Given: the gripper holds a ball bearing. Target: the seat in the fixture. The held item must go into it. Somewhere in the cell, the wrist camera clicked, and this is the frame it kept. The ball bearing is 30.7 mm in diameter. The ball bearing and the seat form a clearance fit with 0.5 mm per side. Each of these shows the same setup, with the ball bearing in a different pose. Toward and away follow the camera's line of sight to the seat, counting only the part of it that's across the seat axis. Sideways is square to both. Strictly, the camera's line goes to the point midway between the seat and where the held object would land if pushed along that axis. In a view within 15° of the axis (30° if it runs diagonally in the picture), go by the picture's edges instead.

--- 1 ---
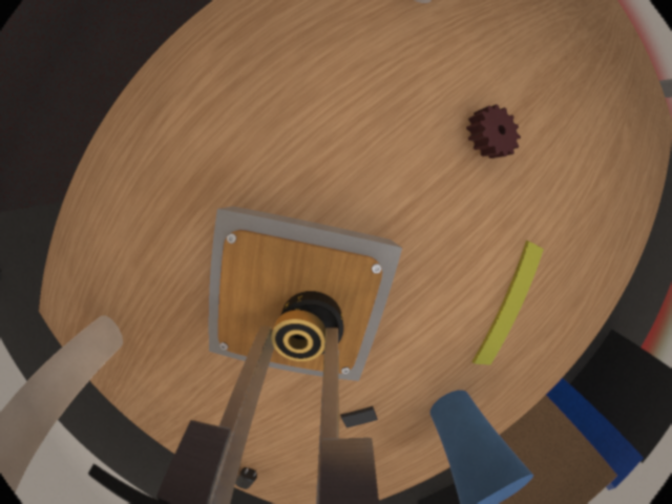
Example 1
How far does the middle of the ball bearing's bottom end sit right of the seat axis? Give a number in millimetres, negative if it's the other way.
-6.2
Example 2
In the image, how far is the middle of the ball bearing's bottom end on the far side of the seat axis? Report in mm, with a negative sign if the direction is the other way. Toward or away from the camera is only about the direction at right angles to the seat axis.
+1.0
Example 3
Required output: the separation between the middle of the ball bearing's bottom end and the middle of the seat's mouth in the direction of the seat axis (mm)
3.2

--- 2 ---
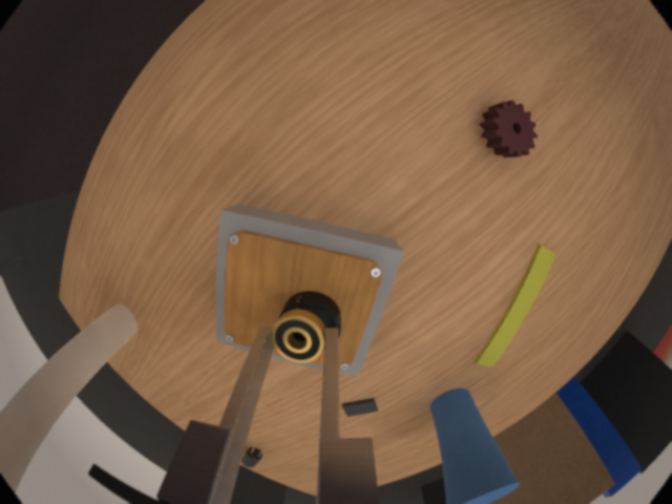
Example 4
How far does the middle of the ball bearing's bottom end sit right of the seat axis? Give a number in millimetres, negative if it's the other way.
-4.0
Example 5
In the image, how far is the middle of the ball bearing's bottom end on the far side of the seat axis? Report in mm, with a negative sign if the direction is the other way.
-1.8
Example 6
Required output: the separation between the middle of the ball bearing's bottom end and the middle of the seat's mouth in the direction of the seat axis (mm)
9.2

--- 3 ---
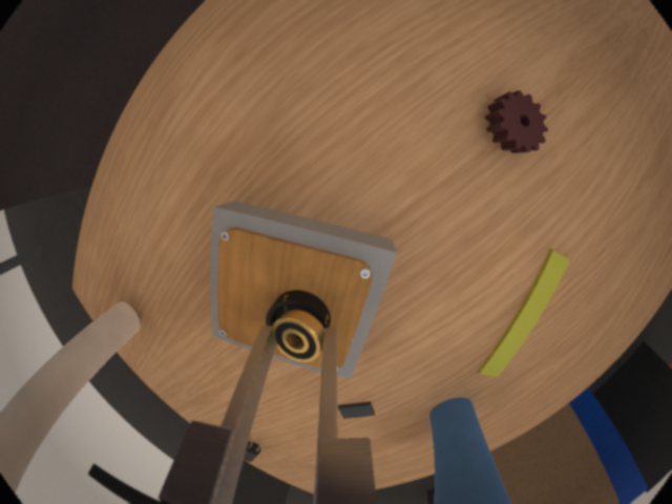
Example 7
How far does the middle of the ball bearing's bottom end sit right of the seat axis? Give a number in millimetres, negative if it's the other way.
+4.6
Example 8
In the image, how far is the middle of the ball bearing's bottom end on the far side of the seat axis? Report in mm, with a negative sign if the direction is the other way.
-3.5
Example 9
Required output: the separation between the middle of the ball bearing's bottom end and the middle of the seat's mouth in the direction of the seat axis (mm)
5.9

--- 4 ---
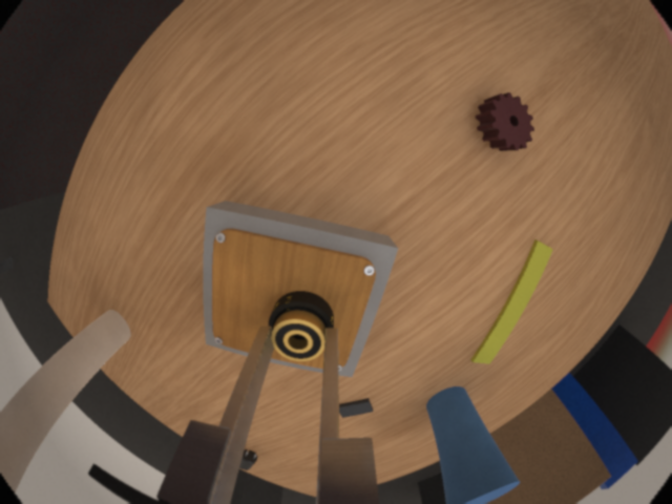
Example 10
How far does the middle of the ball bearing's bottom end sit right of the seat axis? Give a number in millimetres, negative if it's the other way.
0.0
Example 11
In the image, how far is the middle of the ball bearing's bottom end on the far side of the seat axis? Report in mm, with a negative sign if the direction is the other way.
0.0
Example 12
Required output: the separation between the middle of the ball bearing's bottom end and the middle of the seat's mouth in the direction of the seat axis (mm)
2.1
